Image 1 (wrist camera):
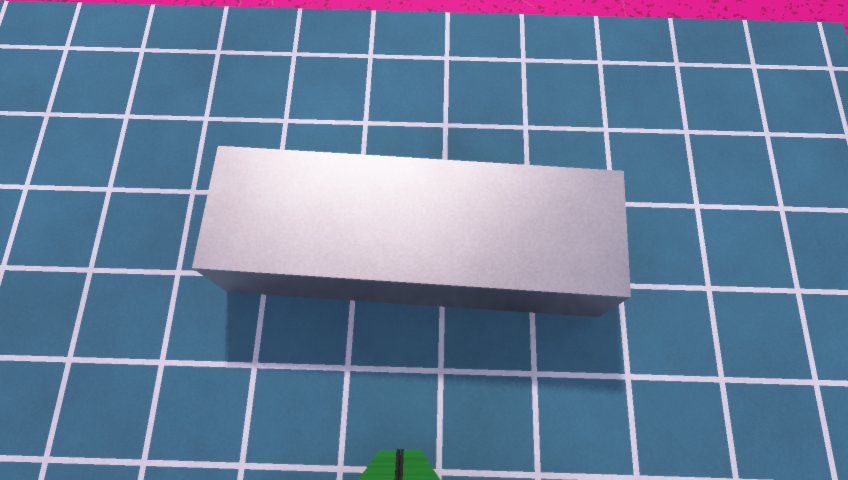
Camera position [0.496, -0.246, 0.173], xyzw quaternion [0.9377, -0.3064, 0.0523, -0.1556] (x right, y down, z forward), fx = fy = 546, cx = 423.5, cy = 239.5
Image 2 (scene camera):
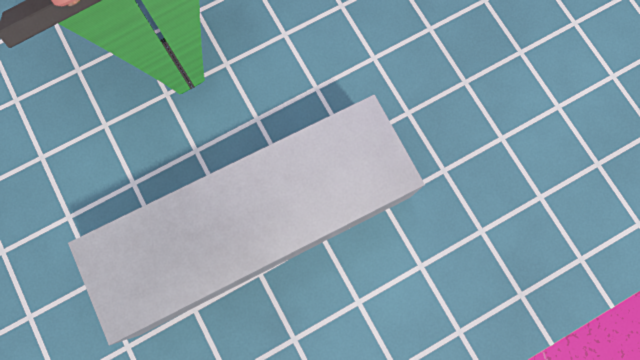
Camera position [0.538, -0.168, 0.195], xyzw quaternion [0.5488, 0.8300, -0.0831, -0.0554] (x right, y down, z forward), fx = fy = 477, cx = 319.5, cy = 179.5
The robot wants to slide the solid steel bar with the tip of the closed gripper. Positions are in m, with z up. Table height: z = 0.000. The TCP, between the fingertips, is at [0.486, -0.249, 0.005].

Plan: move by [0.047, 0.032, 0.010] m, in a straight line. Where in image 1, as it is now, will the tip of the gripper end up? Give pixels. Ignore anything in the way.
[464, 268]

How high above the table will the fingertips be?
0.015 m

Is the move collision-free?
No.
